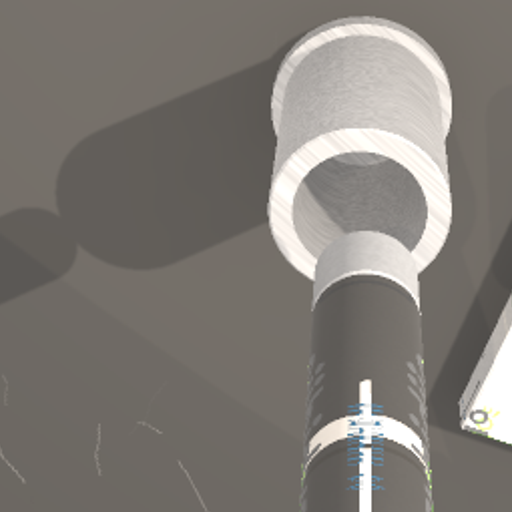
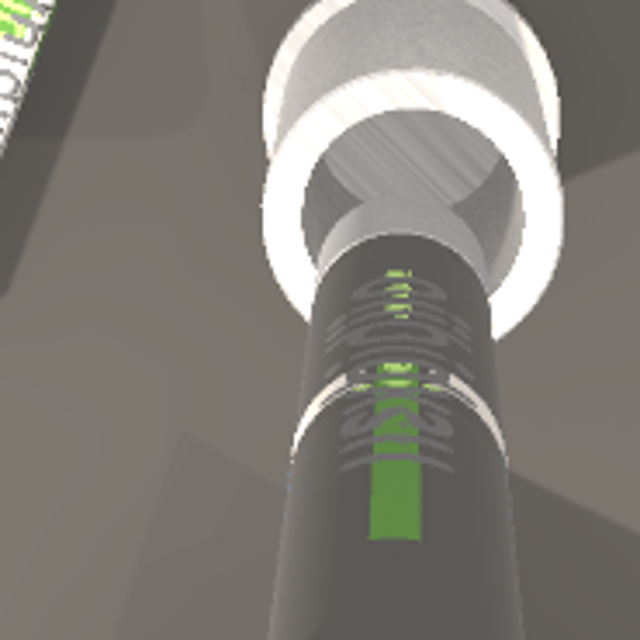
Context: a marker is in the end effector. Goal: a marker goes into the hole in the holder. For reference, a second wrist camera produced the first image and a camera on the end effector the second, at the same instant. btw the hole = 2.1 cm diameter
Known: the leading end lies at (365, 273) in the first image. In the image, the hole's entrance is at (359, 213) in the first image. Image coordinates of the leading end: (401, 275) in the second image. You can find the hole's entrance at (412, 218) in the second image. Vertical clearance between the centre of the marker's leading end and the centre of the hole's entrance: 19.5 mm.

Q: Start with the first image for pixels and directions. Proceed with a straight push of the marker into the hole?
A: Yes. It's lined up and straight, so guide it straight in.
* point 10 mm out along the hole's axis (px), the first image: (359, 242)
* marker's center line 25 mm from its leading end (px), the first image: (366, 366)
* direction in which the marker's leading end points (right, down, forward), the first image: [0.04, -0.43, 0.90]
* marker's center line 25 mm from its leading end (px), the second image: (400, 365)
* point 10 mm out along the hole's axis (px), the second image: (413, 247)
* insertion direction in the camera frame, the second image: [0.05, -0.10, 0.99]
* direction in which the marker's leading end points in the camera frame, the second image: [0.05, -0.09, 0.99]
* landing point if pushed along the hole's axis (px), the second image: (401, 217)
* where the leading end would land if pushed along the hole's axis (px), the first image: (366, 213)

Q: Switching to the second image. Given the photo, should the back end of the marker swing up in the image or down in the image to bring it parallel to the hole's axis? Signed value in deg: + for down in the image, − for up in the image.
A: 0
